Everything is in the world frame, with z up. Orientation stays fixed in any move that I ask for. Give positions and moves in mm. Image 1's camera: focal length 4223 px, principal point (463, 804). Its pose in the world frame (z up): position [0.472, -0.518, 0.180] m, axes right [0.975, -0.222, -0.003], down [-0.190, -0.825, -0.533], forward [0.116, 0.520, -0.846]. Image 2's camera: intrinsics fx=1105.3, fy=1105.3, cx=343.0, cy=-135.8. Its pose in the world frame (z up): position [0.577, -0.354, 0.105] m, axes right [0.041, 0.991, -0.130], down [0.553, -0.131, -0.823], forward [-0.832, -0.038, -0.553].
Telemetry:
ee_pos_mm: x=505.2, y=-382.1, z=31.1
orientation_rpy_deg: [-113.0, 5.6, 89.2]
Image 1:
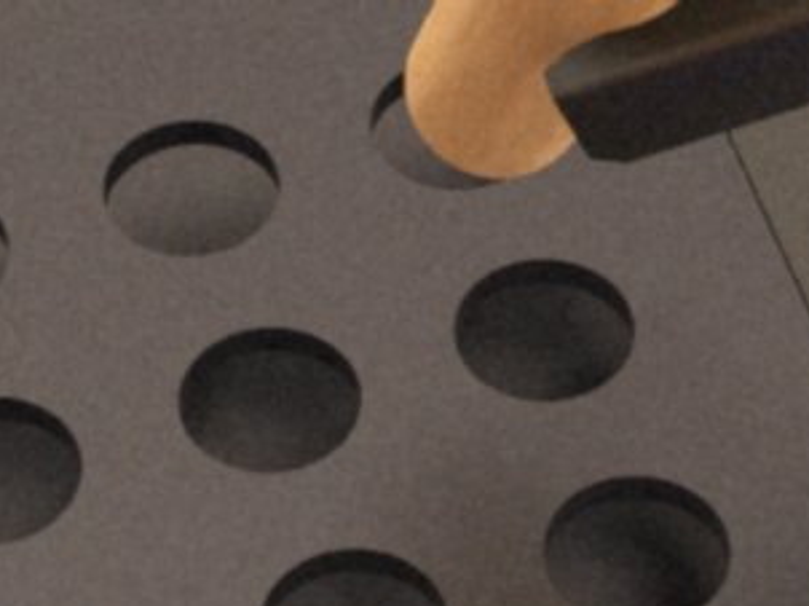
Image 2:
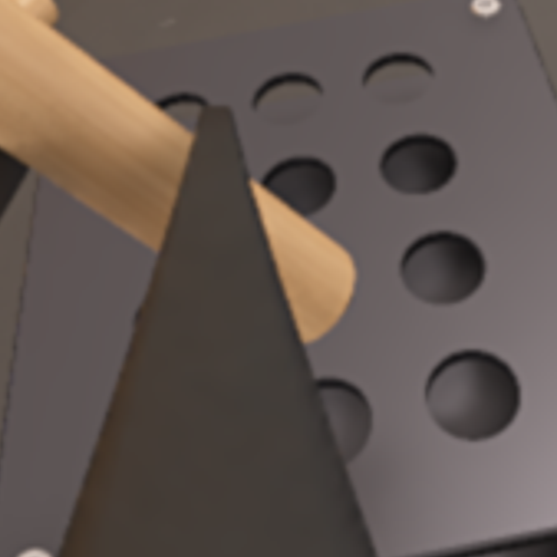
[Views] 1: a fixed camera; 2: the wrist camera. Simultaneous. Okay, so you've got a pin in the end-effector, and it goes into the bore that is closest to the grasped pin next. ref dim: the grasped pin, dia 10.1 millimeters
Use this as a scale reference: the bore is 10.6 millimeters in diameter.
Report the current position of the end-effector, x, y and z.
x=505.2, y=-382.1, z=31.1
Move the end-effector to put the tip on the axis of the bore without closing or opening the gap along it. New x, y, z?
x=507.6, y=-383.9, z=31.1
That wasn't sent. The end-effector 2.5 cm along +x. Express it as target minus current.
x=25.0, y=0.0, z=0.0
